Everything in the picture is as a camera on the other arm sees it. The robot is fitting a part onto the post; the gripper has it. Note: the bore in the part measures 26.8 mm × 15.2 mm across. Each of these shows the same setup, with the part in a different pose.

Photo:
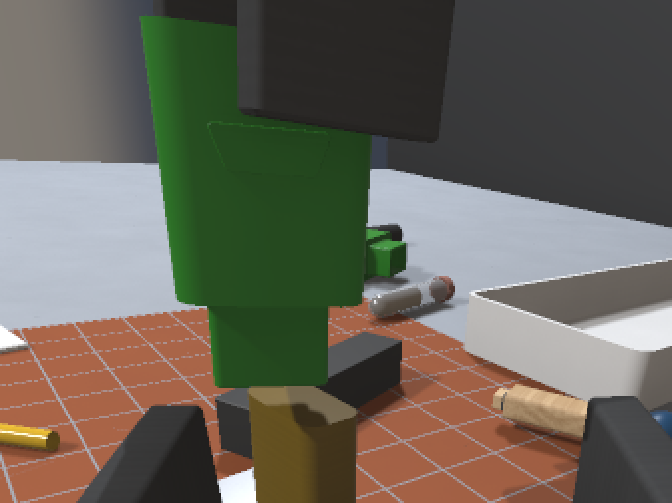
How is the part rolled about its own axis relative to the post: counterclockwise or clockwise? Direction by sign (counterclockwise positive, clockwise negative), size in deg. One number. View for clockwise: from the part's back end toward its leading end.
-28
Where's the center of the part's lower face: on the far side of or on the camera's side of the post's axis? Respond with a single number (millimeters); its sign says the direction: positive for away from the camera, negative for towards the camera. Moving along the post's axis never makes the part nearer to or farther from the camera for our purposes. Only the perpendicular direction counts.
-6
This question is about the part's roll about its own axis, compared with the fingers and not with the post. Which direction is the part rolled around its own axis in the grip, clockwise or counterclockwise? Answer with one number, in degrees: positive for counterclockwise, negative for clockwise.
-11
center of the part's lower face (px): [265, 355]
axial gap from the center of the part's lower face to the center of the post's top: 12 mm

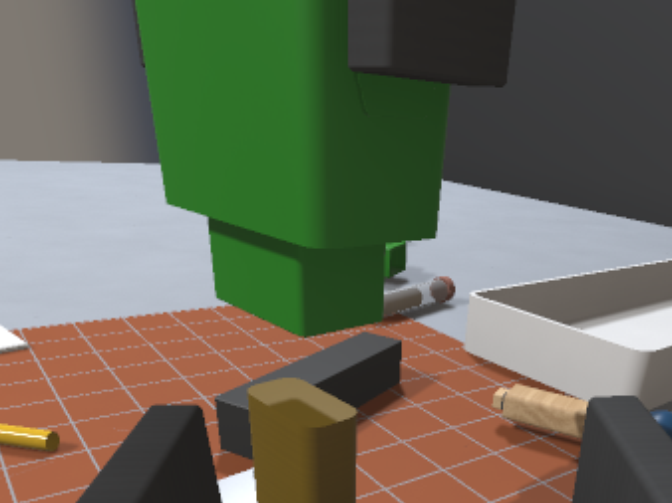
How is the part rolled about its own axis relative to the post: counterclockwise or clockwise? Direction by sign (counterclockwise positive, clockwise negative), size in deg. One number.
0
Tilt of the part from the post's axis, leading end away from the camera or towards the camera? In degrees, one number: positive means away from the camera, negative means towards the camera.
0
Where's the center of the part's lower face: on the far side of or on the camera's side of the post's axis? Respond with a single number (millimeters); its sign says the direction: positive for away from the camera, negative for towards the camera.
0
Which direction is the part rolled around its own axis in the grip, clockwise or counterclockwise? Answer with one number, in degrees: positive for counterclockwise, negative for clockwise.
0
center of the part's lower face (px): [297, 309]
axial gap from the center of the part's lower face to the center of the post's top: 19 mm

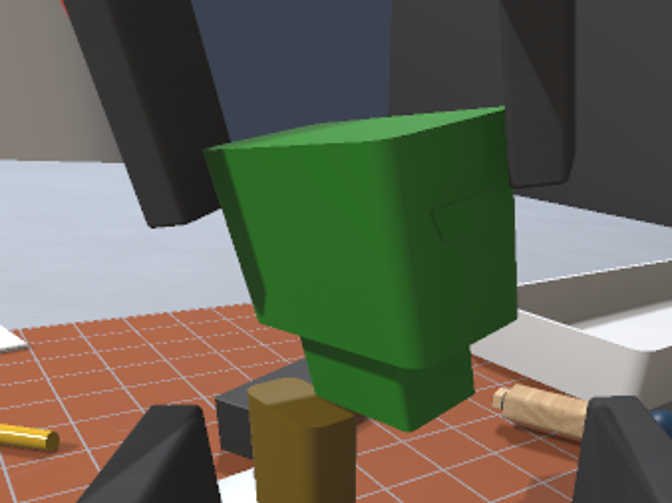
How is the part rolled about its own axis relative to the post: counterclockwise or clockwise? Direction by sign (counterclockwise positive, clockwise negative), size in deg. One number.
0
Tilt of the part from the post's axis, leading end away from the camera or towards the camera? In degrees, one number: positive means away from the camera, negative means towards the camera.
2
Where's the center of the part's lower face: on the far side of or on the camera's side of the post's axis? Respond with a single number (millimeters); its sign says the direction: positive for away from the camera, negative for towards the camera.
-3
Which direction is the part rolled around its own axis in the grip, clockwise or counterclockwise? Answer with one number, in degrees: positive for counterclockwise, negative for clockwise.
-32
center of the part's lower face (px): [392, 394]
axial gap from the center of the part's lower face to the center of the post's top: 3 mm

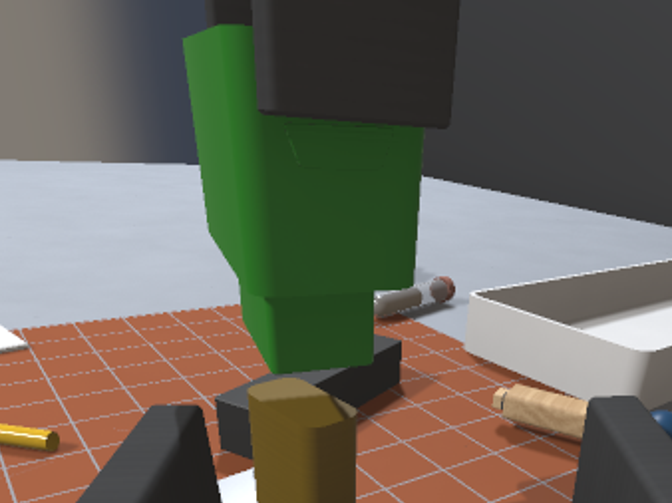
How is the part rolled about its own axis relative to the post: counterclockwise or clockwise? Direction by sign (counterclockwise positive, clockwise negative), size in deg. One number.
-21
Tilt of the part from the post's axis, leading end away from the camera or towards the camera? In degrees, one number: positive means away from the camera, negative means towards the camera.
2
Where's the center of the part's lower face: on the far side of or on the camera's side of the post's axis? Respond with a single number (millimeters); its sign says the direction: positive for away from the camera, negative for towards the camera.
-2
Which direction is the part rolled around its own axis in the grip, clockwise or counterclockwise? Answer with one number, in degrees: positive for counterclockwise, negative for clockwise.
2
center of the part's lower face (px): [303, 341]
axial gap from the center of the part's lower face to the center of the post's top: 13 mm

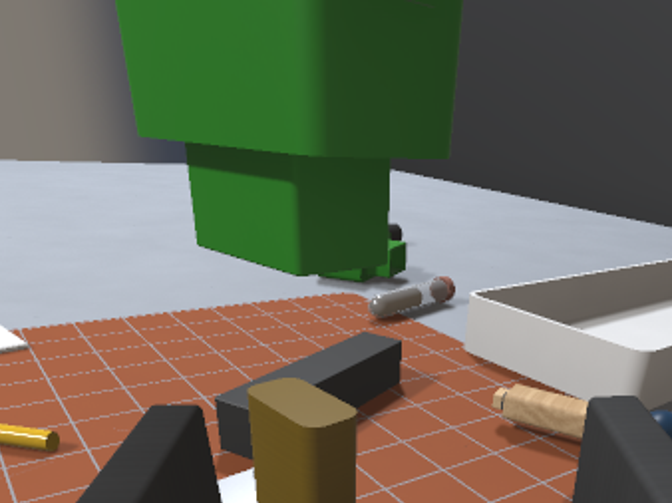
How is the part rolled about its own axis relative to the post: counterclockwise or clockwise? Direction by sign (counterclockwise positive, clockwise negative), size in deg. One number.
2
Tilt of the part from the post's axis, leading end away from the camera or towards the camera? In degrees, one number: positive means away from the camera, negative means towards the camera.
-1
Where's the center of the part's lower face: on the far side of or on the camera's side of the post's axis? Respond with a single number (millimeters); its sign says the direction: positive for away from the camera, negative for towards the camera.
-8
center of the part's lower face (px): [290, 254]
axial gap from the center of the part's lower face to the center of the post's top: 30 mm

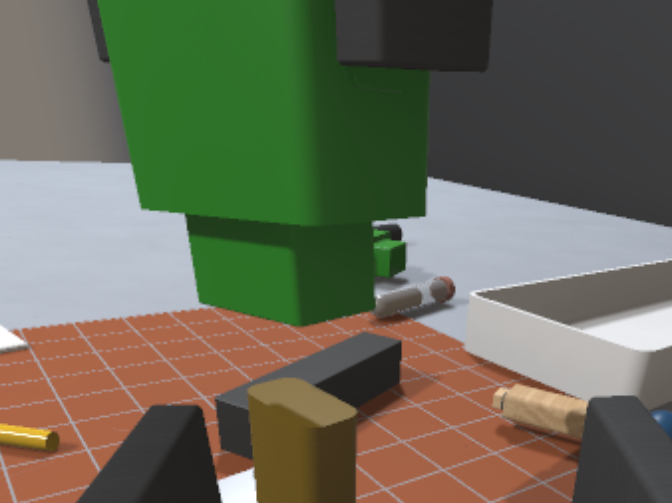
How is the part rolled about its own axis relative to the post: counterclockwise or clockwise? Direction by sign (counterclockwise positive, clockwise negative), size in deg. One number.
6
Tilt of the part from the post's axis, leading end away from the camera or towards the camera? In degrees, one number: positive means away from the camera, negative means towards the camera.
-4
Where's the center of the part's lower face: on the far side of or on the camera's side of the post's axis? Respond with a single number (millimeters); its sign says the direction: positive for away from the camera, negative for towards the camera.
-2
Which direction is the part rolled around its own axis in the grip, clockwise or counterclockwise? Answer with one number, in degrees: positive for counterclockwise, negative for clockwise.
0
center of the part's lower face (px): [285, 306]
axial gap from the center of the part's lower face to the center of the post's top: 20 mm

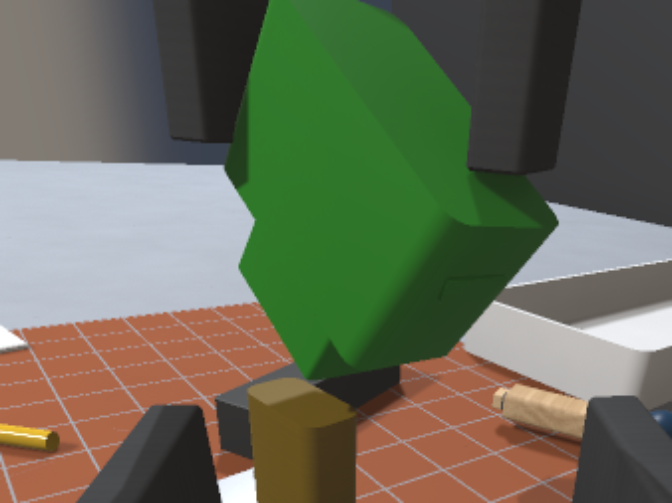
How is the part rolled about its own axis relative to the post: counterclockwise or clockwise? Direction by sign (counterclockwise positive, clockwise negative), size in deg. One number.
0
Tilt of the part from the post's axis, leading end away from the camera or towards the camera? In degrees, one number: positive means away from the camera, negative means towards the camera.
27
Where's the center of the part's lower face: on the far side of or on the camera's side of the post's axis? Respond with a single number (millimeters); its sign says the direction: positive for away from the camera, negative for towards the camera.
8
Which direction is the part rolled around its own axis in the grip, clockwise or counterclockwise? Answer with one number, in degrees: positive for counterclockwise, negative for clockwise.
-26
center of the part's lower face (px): [308, 318]
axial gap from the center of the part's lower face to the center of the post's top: 15 mm
